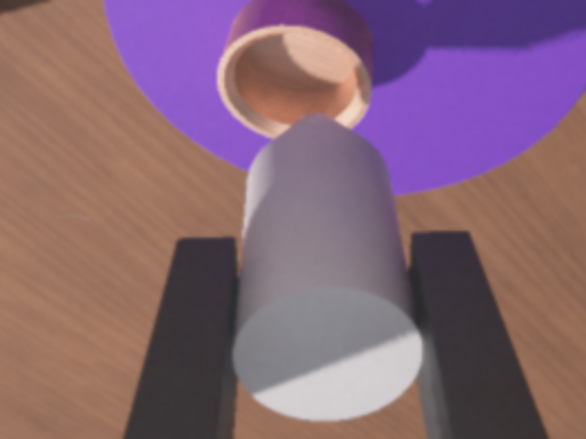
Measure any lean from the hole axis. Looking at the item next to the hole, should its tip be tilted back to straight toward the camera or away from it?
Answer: Its tip should be tilted back toward the camera.
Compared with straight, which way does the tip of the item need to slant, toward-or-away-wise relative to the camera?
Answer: Toward the camera
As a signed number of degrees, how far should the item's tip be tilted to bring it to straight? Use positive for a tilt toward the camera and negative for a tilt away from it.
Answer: +11°
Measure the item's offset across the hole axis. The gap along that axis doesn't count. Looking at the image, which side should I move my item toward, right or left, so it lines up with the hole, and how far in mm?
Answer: Left, 7 mm
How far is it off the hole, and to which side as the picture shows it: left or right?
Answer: 7 mm to the right
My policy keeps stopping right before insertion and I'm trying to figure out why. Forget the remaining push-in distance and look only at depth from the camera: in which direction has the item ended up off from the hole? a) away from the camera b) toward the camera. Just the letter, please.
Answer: a
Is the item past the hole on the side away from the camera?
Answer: Yes
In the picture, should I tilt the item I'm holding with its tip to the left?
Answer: No
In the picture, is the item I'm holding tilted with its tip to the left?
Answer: Yes
